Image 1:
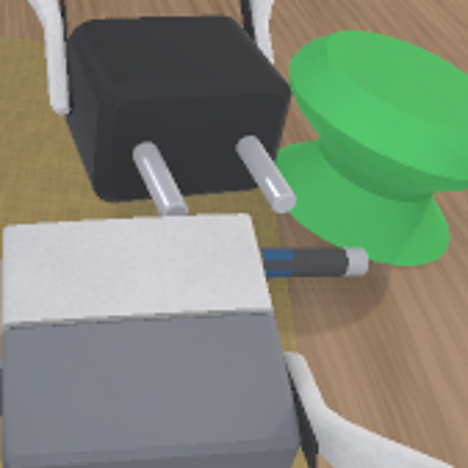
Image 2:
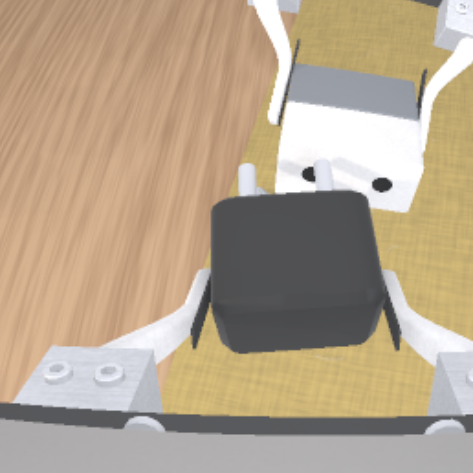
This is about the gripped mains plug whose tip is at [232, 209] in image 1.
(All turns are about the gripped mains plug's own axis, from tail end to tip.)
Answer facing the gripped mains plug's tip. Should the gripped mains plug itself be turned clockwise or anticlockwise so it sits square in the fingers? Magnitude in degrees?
0°
